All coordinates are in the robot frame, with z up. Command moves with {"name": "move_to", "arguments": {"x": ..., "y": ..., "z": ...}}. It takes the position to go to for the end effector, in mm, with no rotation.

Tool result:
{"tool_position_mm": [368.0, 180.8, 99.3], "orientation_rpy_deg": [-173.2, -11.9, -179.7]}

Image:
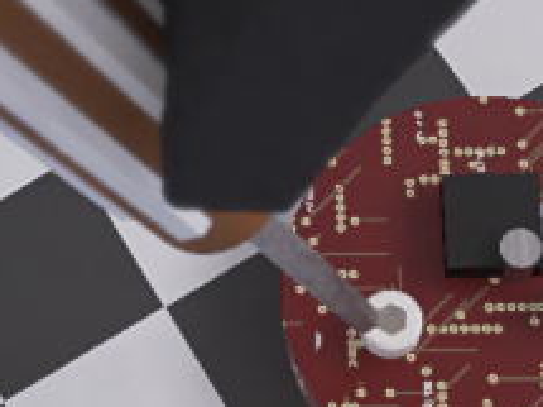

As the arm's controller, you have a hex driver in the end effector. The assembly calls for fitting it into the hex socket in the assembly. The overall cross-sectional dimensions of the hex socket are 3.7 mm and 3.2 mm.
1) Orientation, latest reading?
[-173.2, -11.9, -179.7]
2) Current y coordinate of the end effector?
180.8
